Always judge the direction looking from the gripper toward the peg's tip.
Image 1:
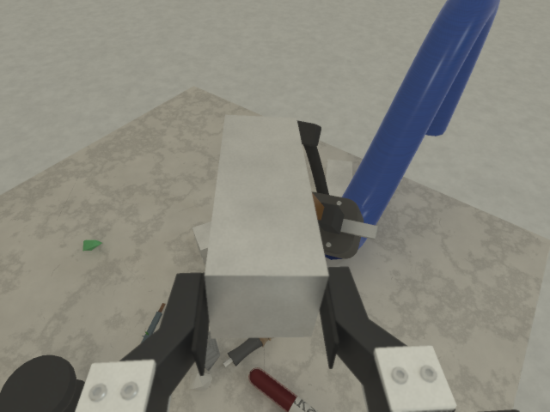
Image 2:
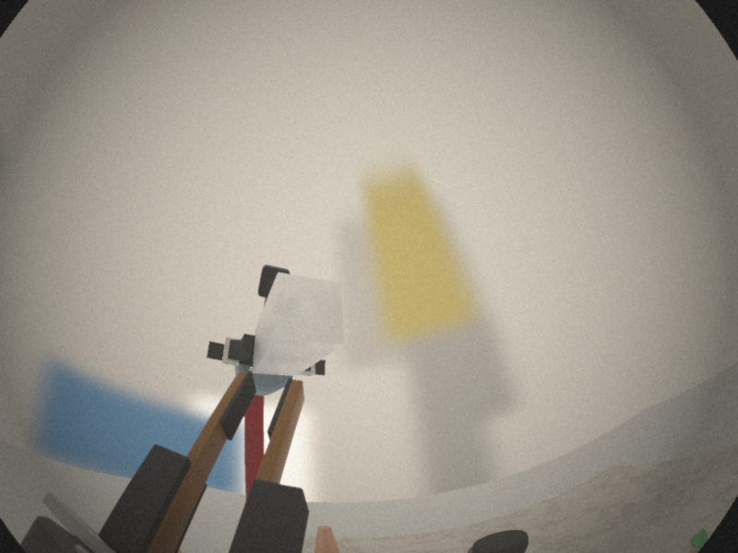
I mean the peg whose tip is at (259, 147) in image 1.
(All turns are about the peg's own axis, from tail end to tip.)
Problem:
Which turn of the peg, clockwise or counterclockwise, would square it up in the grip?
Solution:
Counterclockwise
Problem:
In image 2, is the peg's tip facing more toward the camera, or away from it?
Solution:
Toward
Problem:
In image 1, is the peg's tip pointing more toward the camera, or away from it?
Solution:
Away
